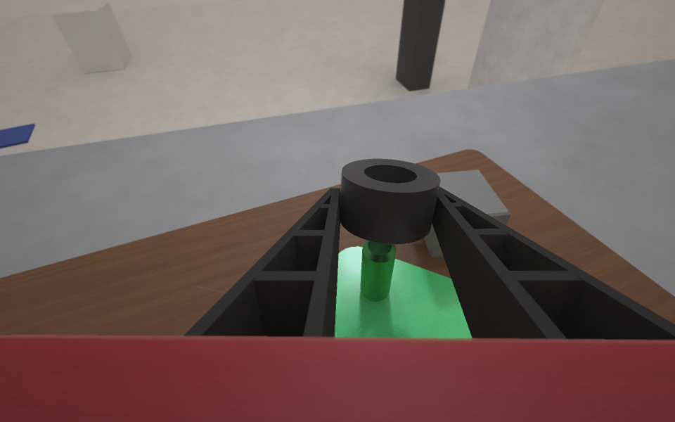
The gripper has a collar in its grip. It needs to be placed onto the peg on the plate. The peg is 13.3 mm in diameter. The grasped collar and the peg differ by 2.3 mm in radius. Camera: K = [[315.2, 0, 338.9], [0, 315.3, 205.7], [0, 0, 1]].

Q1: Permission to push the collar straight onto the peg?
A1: Not yet. Tilt the collar's back end 18 deg nearer to the camera, pivoting on its leading end. Then guide it straight on.
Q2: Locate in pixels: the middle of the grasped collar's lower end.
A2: (384, 220)
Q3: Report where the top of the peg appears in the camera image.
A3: (379, 245)
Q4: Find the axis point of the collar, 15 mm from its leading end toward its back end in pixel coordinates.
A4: (389, 181)
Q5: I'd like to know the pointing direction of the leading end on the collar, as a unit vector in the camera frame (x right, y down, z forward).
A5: [-0.05, 0.90, 0.43]
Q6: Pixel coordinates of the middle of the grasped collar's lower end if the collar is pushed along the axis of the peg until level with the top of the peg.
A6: (381, 243)
